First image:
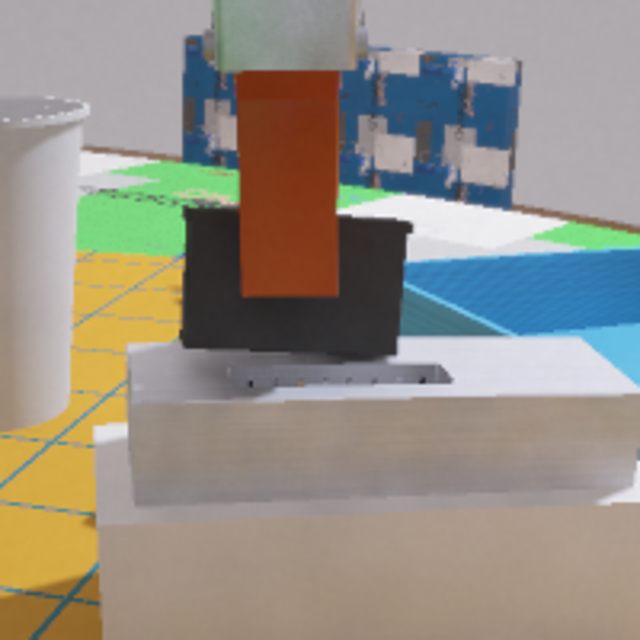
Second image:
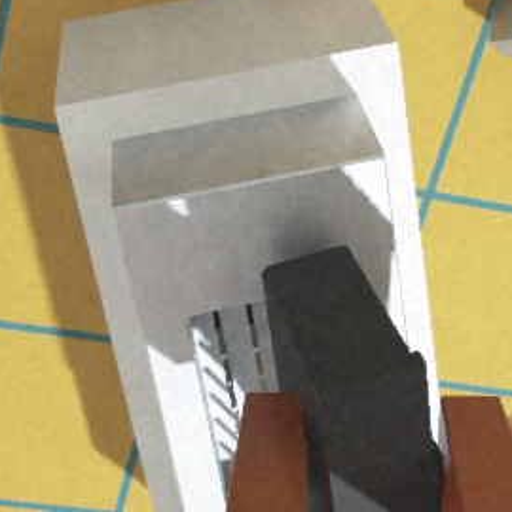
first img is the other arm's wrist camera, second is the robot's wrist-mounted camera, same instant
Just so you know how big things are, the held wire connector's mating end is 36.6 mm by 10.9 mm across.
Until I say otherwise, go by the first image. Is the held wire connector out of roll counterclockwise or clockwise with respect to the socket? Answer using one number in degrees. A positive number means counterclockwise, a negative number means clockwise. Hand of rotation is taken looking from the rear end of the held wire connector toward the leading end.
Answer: -1
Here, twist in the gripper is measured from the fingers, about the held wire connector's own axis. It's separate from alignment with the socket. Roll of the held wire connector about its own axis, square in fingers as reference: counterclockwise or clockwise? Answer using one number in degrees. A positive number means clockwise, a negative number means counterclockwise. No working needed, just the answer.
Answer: -7
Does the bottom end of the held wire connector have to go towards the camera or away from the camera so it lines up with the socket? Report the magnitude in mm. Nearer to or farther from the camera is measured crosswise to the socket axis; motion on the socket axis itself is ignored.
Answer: 7.7 mm towards
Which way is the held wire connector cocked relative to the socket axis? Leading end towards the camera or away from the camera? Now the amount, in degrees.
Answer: 9° towards
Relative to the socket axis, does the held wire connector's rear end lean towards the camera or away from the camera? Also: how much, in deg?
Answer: 9° away
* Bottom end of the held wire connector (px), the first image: (287, 348)
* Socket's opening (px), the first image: (340, 374)
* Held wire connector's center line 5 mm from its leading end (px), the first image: (289, 319)
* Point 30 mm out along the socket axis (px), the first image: (348, 196)
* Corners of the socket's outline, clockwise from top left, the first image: (226, 366), (439, 362), (457, 383), (233, 388)
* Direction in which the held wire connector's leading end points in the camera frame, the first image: [-0.08, 0.95, 0.29]
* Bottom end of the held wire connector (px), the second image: (319, 374)
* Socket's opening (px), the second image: (254, 427)
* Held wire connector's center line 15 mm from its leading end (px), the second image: (361, 460)
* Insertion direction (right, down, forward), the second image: [-0.15, -0.37, 0.92]
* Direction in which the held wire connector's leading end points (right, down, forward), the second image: [-0.29, -0.39, 0.87]
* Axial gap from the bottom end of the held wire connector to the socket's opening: 1.9 mm
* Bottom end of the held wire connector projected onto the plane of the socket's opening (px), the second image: (317, 364)
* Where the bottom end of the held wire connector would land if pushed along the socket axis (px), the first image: (287, 358)
